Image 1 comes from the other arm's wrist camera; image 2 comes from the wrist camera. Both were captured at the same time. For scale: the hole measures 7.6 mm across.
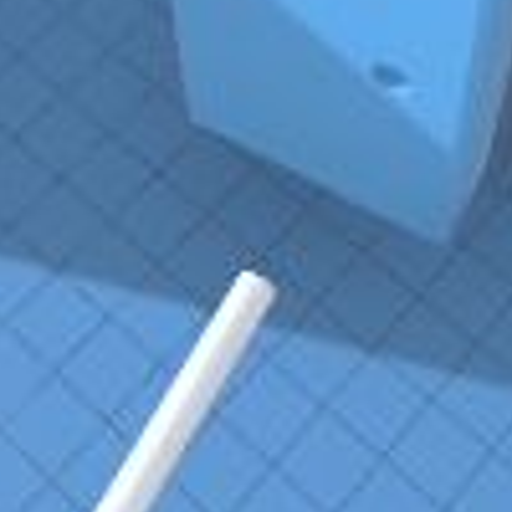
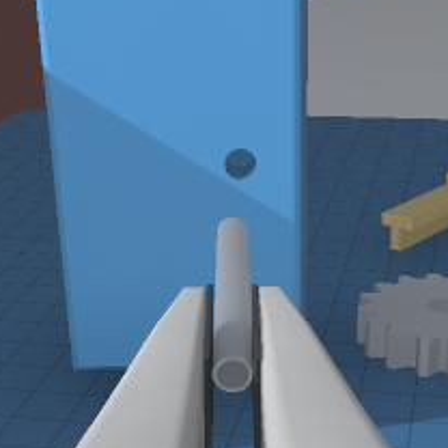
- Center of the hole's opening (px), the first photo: [391, 79]
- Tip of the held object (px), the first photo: [258, 283]
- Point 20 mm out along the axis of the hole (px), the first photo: [334, 174]
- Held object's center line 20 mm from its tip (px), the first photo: [190, 395]
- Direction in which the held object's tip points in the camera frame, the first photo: [0.49, -0.72, 0.50]
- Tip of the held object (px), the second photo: [232, 231]
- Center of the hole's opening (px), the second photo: [240, 164]
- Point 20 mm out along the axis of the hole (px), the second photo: [241, 189]
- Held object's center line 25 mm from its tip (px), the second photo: [232, 276]
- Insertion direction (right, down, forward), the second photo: [0.00, -0.45, 0.89]
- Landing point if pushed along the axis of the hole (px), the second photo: [232, 174]
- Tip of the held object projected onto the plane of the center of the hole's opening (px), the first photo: [379, 81]
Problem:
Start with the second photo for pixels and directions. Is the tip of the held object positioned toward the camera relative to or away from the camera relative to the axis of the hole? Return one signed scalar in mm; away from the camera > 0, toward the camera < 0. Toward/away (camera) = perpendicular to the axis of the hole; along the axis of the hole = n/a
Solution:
2.4
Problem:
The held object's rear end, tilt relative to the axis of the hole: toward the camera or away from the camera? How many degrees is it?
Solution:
0.0°
